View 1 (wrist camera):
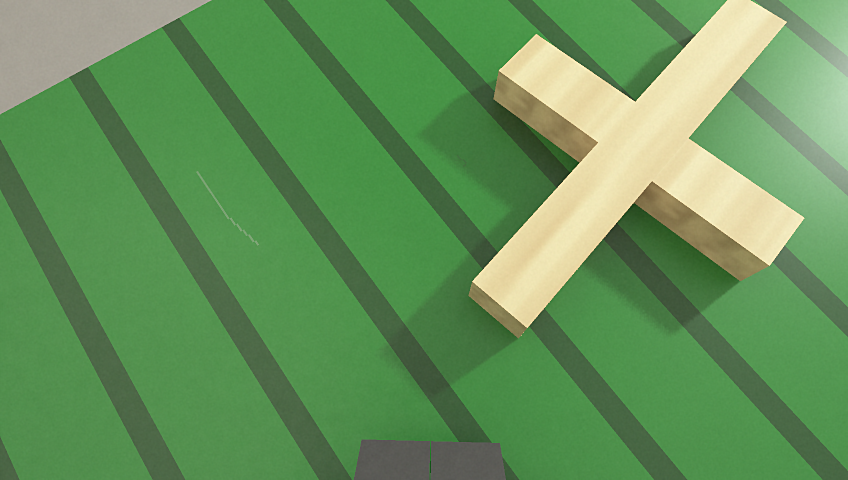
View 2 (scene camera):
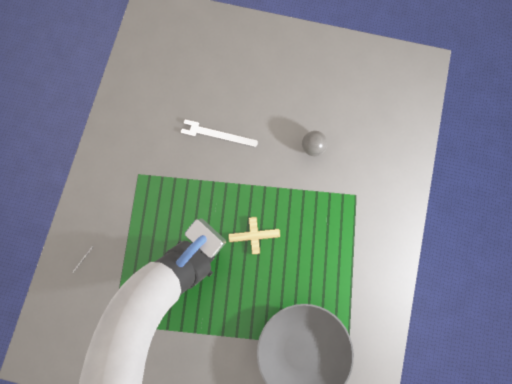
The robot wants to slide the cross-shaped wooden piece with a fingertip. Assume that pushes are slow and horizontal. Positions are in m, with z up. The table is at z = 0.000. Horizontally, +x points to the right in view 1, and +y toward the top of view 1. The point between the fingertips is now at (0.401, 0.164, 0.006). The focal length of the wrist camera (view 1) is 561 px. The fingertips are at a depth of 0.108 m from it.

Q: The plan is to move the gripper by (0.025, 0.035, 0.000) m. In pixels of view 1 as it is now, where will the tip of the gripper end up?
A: (547, 284)

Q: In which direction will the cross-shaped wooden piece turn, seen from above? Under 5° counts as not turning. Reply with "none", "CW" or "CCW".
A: none
